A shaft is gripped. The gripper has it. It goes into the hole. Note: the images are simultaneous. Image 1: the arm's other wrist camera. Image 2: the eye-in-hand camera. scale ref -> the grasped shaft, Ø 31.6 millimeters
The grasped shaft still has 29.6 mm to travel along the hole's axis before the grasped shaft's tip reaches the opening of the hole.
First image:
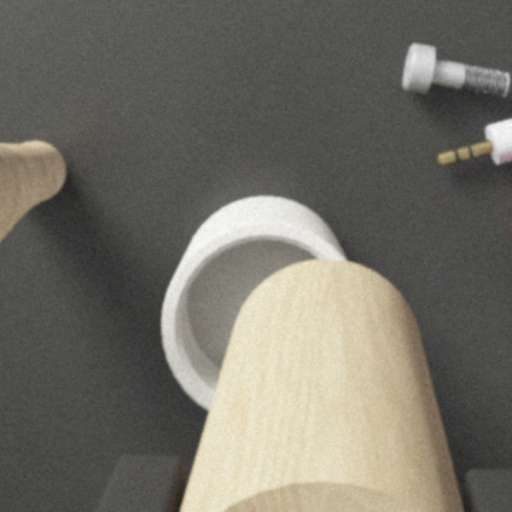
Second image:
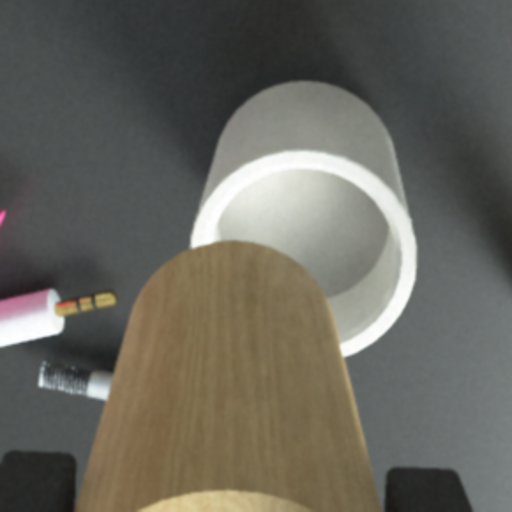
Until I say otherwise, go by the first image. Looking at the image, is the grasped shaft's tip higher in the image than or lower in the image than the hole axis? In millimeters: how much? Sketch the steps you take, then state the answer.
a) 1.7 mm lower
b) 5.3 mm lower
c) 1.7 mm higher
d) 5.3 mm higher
Tip at (326, 352), hole at (264, 324)
Gap along the axis ≈ 29.6 mm
Pushed straight in, it lands at (317, 314)
Its miss has a component of 8.8 px toward the top of the picture
Scale that way ≈ 5.18 px/mm
Offset = 8.8 / 5.18 = 1.7 mm
So: c

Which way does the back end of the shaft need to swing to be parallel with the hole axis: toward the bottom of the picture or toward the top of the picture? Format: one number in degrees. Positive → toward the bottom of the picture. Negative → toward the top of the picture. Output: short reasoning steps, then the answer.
Tip at (326, 352)
50 mm back along its center line: (323, 501)
If it were straight, that would be at (351, 457)
The difference has a component of 44.4 px toward the bottom of the picture
At about 8.56 px/mm, that's 44.4 / 8.56 = 5.2 mm
Its back end leans asin(5.2 / 50) = 6° that way, so its tip points toward the top of the picture
So: -6

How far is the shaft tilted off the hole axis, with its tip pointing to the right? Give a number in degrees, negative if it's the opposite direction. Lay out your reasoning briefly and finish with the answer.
Tip at (326, 352)
50 mm back along its center line: (323, 501)
If it were straight, that would be at (351, 457)
The difference has a component of 27.9 px to the left
At about 8.51 px/mm, that's 27.9 / 8.51 = 3.3 mm
Its back end leans asin(3.3 / 50) = 4° that way, so its tip points to the right
So: 4

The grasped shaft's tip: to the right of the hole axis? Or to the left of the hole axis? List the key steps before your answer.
Tip at (326, 352), hole at (264, 324)
Gap along the axis ≈ 29.6 mm
Pushed straight in, it lands at (317, 314)
Its miss has a component of 52.1 px to the right
Scale that way ≈ 5.17 px/mm
Offset = 52.1 / 5.17 = 10.1 mm
So: right
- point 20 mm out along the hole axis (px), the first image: (265, 349)
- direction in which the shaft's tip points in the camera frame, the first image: [-0.01, -0.09, 1.00]
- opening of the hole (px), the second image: (302, 258)
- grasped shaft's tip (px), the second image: (232, 343)
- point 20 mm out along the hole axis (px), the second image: (300, 307)
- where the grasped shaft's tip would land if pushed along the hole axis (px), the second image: (244, 266)

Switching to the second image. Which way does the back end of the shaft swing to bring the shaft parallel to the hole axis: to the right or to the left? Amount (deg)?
left, 3°

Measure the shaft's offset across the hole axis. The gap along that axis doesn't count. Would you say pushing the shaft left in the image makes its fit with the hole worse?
Yes
